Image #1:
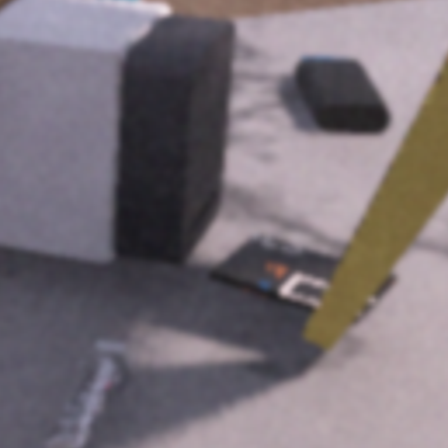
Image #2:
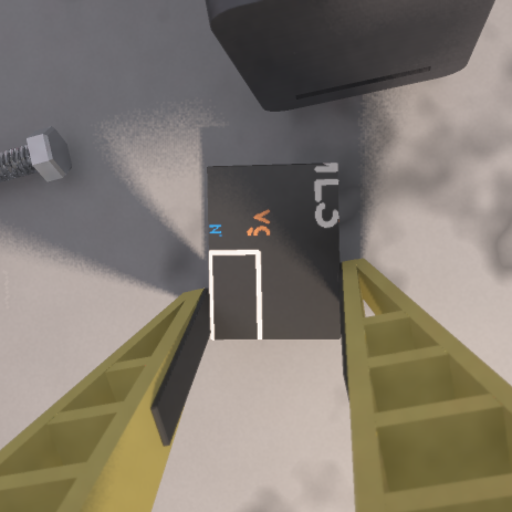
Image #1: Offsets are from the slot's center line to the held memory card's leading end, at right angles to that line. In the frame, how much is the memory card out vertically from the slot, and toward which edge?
8.4 mm, toward the bottom edge
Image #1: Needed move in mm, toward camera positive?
-16.9 mm
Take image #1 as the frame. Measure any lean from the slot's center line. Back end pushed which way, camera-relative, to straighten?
Away from the camera.
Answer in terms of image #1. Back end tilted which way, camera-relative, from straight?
Toward the camera.
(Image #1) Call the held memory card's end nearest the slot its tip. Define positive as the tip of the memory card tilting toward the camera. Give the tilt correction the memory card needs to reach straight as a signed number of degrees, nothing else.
8
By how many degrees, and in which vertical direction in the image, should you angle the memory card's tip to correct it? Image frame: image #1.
7° down
